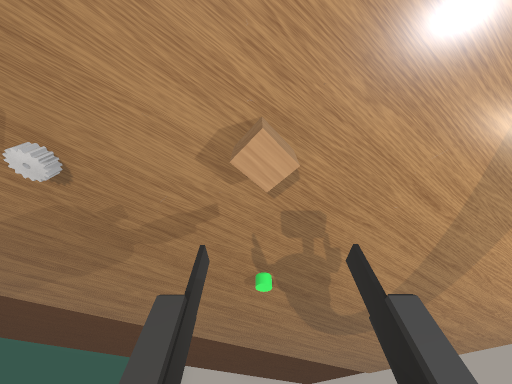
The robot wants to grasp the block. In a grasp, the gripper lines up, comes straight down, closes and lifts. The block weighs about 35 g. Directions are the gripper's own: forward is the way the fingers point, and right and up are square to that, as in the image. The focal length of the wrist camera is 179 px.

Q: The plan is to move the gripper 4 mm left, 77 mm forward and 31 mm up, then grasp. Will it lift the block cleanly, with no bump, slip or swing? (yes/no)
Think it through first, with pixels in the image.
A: Open fingertips: (216, 159) and (318, 157)
Their height above the table: 18 mm
Way in: clear.
The fingers overlap it by 16 mm from their tips.
Width at the pads: 57 mm
Once gripped, the pads press on it head-on.
Weight: about 35 g
Center of mass: (264, 155), 3 mm horizontally from the middle of where it's gripped
The pads can hold that.
Answer: yes

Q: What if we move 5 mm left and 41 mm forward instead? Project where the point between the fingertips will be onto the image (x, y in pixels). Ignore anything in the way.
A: (267, 210)

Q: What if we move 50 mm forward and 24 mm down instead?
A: (271, 223)

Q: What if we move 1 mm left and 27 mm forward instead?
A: (273, 222)

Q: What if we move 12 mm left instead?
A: (259, 252)

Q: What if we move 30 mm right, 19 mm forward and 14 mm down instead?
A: (312, 243)

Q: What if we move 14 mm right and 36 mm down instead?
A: (294, 280)

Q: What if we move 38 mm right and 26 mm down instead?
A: (327, 274)
